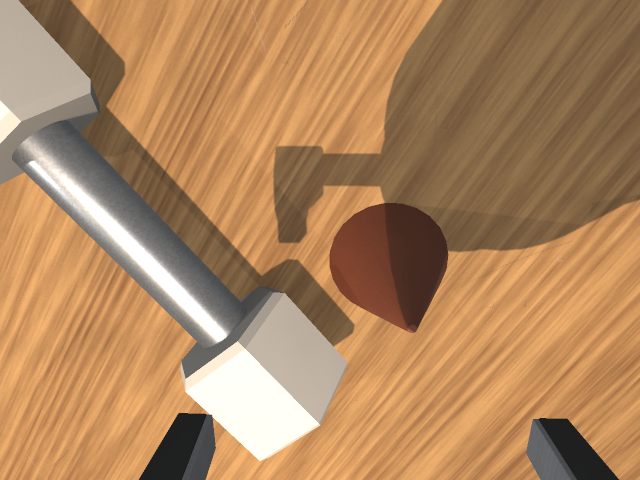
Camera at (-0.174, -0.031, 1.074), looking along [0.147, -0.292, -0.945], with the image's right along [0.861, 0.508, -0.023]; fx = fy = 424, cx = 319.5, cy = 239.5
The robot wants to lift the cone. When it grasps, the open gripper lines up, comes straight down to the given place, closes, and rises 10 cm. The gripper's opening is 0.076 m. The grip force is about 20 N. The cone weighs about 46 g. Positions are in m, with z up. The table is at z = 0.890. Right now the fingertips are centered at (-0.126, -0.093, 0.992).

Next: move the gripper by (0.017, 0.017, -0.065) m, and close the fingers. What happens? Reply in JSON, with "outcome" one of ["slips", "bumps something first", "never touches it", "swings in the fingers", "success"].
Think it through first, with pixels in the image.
Open fingertips: (316, 293) and (517, 294)
Their height above the table: 0.038 m
Way in: clear.
The fingers overlap it by 0.023 m from their tips.
Width at the pads: 0.022 m
Once gripped, the pads press on it about 25° from head-on.
Weight: about 46 g
Center of mass: (393, 274), 0.001 m horizontally from the middle of where it's gripped
The pads can hold that.
Answer: {"outcome": "success"}
